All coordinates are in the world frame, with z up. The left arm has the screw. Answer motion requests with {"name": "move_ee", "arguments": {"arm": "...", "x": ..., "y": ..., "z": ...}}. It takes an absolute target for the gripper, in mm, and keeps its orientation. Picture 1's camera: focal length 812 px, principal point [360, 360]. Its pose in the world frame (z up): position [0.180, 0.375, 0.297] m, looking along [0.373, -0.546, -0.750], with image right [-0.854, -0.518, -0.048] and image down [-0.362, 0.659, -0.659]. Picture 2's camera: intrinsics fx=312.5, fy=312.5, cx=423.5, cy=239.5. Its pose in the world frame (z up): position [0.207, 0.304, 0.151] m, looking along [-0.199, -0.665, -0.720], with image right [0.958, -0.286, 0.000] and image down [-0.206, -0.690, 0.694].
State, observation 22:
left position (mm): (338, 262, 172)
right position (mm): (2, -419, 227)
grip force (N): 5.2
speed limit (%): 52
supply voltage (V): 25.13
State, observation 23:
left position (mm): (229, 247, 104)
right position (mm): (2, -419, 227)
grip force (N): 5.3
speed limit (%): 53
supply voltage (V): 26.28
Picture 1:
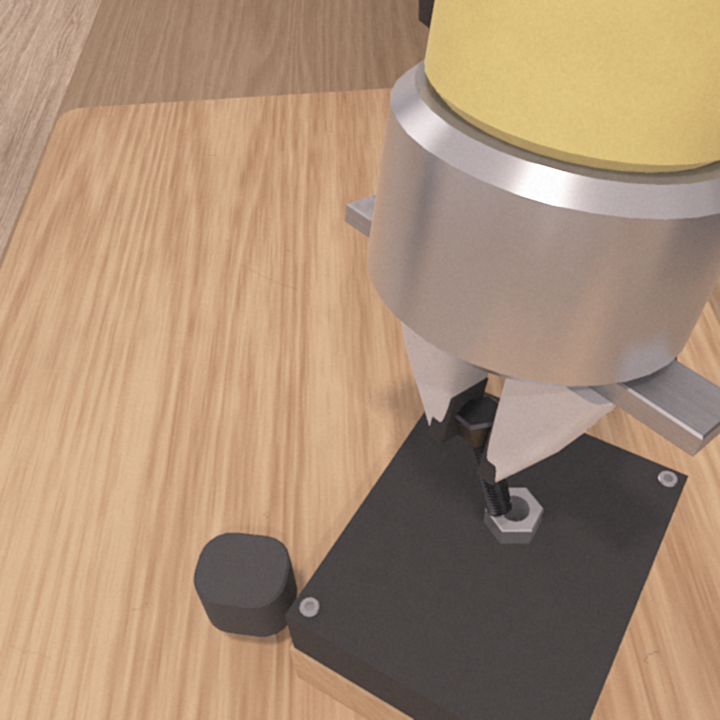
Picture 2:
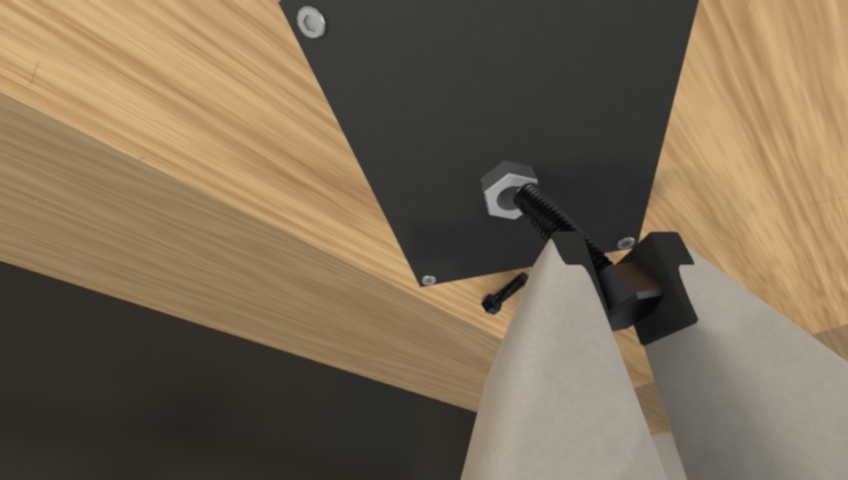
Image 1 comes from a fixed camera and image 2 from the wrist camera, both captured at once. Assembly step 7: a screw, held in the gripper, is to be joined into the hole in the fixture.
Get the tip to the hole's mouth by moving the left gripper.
{"name": "move_ee", "arguments": {"arm": "left", "x": 226, "y": 240, "z": 96}}
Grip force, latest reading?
5.3 N
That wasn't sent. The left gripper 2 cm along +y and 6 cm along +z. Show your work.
Now at (229, 247, 104)
Move by (0, 20, 60)
x: 229 + 0 = 229
y: 247 + 20 = 267
z: 104 + 60 = 164
Final answer: {"name": "move_ee", "arguments": {"arm": "left", "x": 229, "y": 267, "z": 164}}
